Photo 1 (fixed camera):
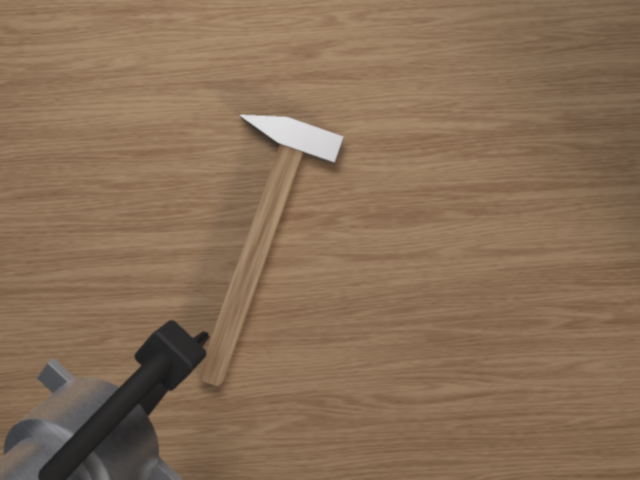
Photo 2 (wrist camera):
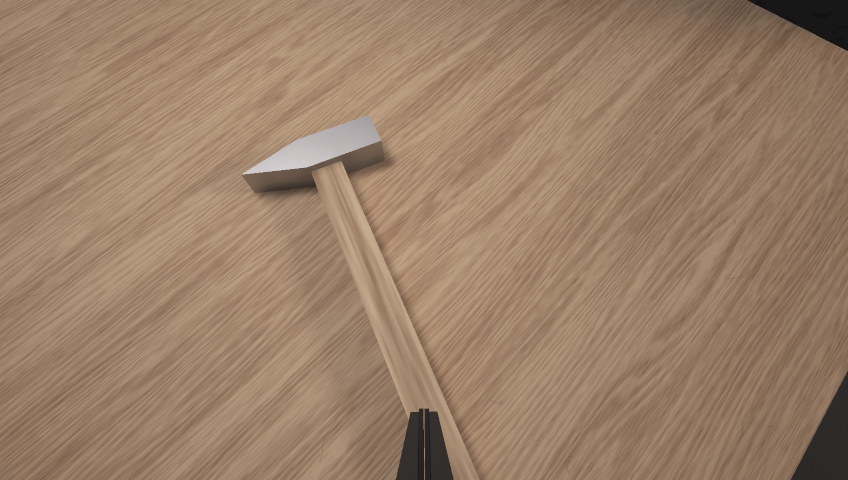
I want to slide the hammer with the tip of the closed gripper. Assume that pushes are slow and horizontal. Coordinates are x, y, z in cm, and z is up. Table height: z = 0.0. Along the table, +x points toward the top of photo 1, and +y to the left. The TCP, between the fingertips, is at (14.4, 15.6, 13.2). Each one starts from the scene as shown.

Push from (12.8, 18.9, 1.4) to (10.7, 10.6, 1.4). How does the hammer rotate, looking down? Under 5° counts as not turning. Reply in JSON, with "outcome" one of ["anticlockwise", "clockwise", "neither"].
{"outcome": "anticlockwise"}

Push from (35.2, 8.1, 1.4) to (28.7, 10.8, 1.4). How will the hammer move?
It slides, and turns counterclockwise by about 30° (seen from above).

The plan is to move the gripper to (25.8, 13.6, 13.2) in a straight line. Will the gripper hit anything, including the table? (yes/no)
no

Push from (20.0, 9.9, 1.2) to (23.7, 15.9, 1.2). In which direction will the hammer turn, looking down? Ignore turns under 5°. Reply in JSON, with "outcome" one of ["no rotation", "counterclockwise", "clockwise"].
{"outcome": "clockwise"}

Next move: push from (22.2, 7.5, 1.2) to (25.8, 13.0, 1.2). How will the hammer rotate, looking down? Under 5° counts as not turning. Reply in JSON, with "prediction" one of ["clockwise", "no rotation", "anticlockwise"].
{"prediction": "clockwise"}

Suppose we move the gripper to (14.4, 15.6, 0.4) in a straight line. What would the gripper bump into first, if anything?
The hammer

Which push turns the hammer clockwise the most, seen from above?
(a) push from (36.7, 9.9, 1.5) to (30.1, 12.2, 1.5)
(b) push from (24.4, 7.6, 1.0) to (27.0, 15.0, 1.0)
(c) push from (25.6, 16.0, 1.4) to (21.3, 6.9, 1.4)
(b)

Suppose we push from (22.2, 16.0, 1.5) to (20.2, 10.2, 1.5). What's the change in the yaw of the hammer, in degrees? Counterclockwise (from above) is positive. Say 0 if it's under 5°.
22

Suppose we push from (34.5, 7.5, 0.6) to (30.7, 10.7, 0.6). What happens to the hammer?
It slides, and turns counterclockwise by about 25° (seen from above).

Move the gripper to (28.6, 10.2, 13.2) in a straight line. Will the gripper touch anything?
No

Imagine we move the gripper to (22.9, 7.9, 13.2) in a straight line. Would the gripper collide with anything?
No.
